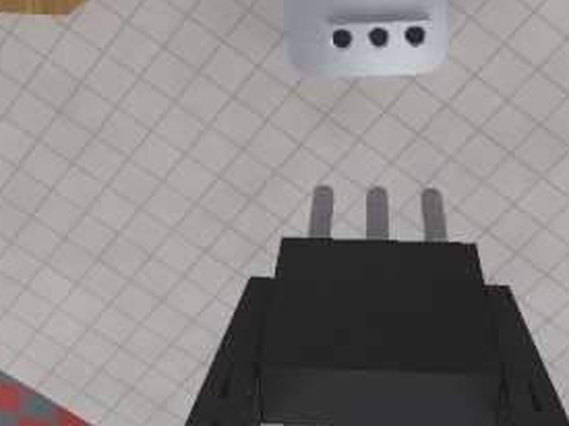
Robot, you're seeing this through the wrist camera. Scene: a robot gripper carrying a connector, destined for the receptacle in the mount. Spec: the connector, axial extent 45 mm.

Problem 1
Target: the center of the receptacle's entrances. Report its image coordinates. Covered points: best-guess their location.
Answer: [378, 38]
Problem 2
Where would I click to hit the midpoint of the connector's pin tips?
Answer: [377, 194]
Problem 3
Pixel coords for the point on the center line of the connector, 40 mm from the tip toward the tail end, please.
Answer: [378, 371]
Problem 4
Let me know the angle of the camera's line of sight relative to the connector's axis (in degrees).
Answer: 41 deg
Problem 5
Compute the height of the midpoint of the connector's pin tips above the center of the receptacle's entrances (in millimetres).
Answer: 66.7 mm
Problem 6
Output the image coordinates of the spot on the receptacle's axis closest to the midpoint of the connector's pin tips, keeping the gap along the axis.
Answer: [381, 164]
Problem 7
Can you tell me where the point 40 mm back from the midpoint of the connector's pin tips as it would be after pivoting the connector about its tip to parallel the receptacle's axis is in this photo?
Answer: [379, 361]
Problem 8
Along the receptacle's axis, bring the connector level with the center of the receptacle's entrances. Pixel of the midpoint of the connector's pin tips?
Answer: [375, 60]
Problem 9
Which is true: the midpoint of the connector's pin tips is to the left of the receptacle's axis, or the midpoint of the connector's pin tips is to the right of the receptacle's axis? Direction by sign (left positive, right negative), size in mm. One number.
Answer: +1.1
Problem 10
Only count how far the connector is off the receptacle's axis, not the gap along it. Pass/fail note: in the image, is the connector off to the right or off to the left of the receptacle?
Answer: Off to the left
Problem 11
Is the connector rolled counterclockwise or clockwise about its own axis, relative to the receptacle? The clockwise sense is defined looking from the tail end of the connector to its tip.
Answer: Clockwise
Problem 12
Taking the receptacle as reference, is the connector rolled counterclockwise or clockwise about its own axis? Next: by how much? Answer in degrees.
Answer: Clockwise, 4 deg
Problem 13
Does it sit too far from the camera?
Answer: Yes.
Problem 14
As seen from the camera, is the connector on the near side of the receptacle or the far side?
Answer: far
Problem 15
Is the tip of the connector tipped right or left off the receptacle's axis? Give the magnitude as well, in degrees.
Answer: 0 deg
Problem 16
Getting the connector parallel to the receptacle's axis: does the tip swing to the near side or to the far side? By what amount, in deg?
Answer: Far side, 3 deg
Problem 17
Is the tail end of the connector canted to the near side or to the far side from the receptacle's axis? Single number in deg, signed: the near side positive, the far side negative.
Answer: -3
